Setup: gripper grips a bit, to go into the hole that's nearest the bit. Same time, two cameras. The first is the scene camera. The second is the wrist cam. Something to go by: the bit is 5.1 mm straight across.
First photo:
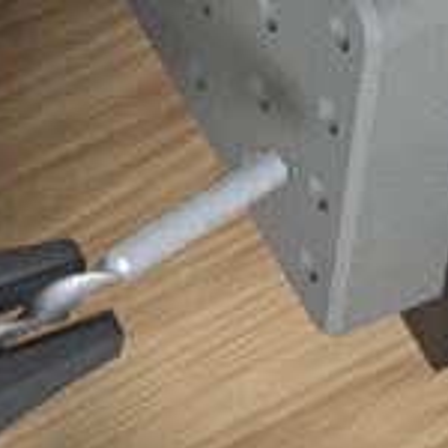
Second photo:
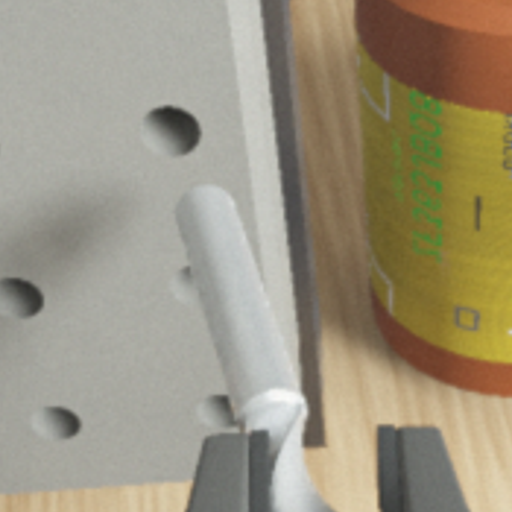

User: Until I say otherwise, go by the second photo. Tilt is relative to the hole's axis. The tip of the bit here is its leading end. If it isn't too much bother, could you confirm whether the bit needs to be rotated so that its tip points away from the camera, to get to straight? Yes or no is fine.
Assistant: No
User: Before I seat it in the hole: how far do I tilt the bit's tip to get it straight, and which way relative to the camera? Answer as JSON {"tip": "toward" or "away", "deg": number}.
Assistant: {"tip": "toward", "deg": 5}
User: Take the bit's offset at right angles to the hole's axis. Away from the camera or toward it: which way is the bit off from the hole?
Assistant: away
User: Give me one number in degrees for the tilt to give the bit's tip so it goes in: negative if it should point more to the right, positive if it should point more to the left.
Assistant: -12°
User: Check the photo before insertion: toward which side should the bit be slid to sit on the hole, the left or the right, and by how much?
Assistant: The left, 3.1 mm
